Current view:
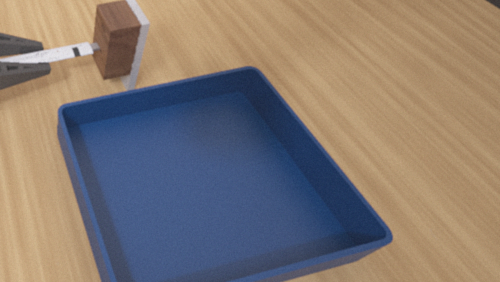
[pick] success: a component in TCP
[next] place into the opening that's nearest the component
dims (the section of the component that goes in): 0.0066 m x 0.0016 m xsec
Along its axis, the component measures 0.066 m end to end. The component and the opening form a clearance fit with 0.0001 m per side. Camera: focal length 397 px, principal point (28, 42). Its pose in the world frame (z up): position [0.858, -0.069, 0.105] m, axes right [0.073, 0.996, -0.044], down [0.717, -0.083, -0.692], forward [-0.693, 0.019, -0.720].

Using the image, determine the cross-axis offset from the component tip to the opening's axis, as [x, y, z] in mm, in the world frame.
[3.9, 0.6, -0.4]

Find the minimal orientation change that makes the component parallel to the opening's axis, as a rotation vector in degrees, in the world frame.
[0, 0, 0]

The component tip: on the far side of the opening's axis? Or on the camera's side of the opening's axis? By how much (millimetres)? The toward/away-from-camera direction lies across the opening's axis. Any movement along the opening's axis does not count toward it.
Unclear from this view: somewhere between 5.0 mm to the camera's side and 5.0 mm to the far side. A closer look or another angle would help.

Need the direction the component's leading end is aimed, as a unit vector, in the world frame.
[-0.15, 0.99, 0.00]

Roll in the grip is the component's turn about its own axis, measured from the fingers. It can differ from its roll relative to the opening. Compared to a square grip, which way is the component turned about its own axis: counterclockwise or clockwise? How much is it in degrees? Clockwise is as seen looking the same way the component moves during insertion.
Hard to tell from this view: probably between 30 deg clockwise and 17 deg counterclockwise. I'd look again from closer, or from another side.

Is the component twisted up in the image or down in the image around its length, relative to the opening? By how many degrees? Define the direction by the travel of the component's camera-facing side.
Can't tell exactly from this view: probably between 48 deg up and 2 deg up. I'd look again from closer, or from another side.

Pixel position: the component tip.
(98, 46)

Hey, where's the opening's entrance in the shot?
(100, 50)

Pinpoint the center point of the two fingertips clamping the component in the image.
(45, 57)

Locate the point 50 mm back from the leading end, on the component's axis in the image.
(24, 60)

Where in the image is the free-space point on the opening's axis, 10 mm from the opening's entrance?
(85, 53)

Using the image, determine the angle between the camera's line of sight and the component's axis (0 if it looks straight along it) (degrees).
73 deg

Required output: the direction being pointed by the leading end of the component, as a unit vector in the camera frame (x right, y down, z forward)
[0.97, -0.19, 0.12]

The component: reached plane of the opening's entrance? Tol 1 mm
Yes

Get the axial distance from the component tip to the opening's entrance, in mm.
0.2 mm

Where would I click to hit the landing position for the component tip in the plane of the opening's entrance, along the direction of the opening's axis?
(98, 46)
